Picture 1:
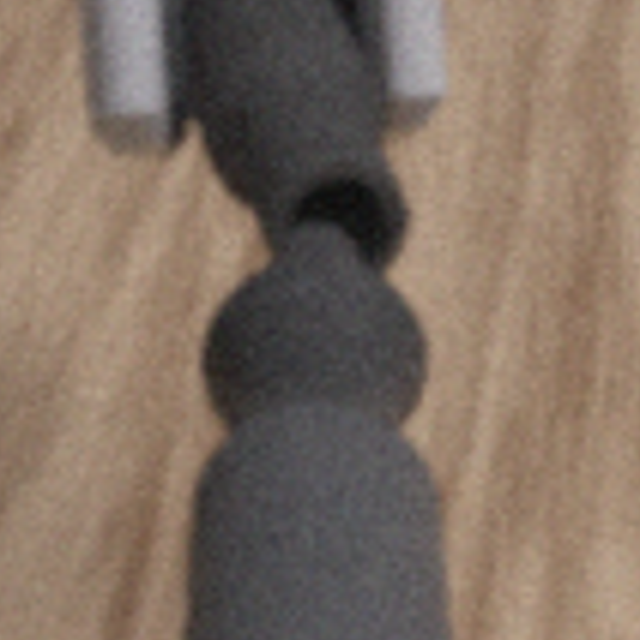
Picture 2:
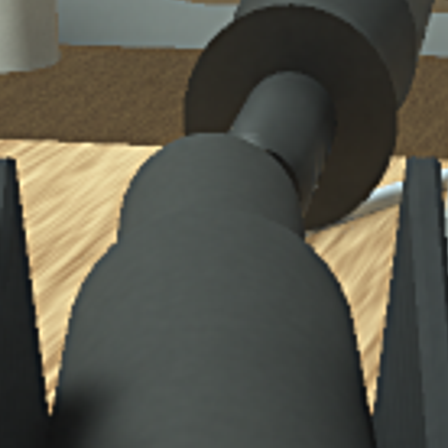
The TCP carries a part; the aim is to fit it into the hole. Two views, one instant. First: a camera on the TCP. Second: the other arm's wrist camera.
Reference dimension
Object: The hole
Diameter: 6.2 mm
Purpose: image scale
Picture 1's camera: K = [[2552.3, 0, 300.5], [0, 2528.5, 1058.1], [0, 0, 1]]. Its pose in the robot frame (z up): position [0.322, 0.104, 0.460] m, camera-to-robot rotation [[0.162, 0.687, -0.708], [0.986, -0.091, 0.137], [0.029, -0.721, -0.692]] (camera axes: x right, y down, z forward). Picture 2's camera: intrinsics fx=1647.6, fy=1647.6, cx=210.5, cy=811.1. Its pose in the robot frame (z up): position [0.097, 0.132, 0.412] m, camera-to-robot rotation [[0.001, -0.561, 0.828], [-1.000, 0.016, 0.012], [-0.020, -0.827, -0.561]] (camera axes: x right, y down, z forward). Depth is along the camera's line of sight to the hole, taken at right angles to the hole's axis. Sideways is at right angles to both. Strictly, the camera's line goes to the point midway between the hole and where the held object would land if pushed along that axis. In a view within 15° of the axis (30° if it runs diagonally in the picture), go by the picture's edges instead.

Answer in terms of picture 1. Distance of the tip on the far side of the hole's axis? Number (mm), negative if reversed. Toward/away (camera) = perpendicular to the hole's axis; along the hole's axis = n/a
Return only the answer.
-1.0

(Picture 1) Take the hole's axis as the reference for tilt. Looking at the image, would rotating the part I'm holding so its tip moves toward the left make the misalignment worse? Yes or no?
No
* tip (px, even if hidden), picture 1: [313, 261]
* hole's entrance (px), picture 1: [338, 228]
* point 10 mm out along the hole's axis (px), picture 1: [368, 298]
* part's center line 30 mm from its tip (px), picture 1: [315, 512]
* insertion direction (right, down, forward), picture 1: [-0.16, -0.64, 0.75]
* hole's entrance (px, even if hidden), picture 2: [211, 225]
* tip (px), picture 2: [256, 193]
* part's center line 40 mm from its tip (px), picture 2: [337, 21]
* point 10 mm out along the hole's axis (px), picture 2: [211, 164]
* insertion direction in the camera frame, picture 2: [0.00, 0.61, -0.79]
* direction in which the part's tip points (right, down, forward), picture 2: [-0.16, 0.60, -0.79]
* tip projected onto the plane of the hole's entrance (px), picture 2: [258, 223]
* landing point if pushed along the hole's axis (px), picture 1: [300, 230]
